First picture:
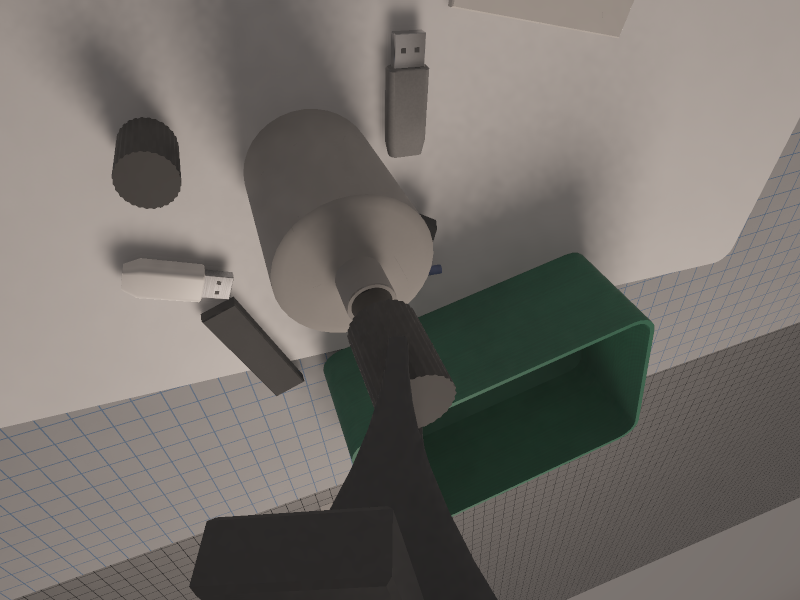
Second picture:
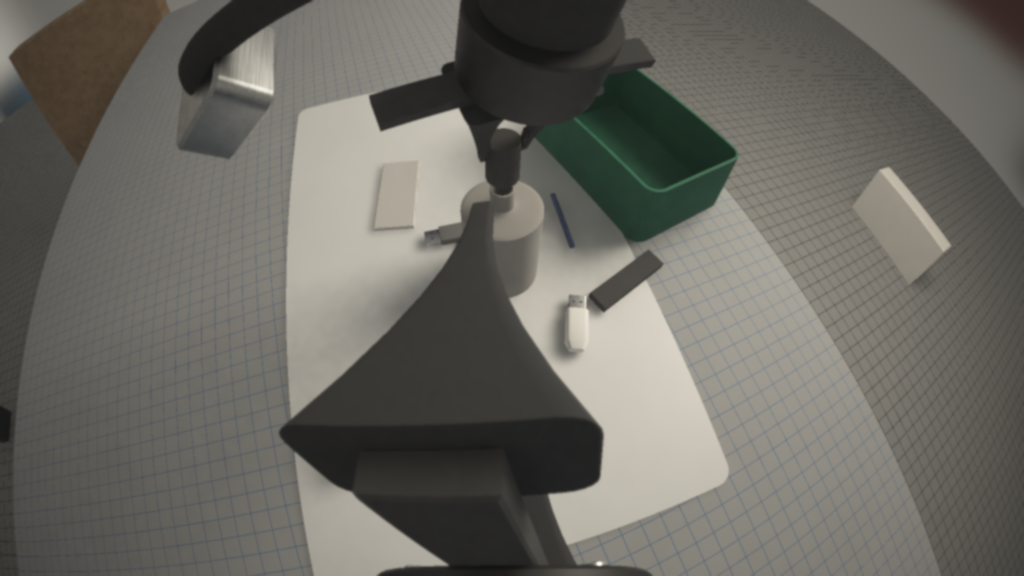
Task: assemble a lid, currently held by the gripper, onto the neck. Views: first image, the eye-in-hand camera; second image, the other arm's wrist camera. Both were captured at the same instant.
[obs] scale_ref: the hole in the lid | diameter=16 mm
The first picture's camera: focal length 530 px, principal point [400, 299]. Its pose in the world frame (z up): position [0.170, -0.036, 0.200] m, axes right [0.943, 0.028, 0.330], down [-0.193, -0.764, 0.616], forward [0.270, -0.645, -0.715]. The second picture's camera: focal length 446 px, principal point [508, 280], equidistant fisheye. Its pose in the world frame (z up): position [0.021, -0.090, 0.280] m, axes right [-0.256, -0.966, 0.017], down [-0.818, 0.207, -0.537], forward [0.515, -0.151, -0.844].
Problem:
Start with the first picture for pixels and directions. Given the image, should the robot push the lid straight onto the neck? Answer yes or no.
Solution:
Yes. It's lined up and straight, so push it straight on.
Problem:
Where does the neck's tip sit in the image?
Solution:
[372, 304]
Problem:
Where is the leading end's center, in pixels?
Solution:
[382, 327]
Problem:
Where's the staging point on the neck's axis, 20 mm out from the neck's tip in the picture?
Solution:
[394, 351]
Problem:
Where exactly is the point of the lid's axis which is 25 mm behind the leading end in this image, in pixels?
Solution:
[413, 394]
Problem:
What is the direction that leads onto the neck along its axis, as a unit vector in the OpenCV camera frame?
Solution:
[-0.33, -0.62, 0.72]
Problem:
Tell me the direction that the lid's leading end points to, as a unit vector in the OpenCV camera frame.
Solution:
[-0.33, -0.62, 0.71]
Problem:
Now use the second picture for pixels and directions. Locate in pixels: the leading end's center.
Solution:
[502, 176]
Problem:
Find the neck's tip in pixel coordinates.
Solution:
[502, 188]
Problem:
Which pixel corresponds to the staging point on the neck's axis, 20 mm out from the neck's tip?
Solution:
[502, 163]
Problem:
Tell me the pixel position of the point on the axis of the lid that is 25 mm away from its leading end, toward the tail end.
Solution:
[502, 143]
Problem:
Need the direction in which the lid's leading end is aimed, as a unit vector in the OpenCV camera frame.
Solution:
[-0.02, 0.54, 0.84]
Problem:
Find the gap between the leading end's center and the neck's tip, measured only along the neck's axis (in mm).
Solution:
10.2 mm
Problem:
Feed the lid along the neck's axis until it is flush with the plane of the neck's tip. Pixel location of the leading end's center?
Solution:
[502, 188]
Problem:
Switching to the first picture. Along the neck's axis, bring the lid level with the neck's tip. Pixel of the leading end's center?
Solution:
[371, 304]
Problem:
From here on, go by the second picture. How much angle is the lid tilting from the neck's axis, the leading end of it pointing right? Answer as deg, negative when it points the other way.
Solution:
0
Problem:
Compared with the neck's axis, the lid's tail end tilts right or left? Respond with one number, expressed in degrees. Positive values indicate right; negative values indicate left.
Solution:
0
